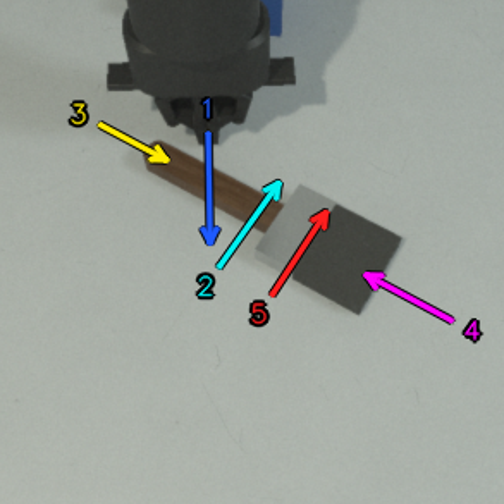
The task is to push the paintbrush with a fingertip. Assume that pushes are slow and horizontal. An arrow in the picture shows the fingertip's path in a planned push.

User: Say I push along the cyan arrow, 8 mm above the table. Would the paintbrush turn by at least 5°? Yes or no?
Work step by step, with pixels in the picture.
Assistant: The push goes from [219, 266] to [278, 183].
In the picture, it goes mostly up.
The center of mass is at [285, 224].
The push's line passes left of the center of mass.
Pushing up, left of the center of mass, turns it clockwise.
Answer: Yes
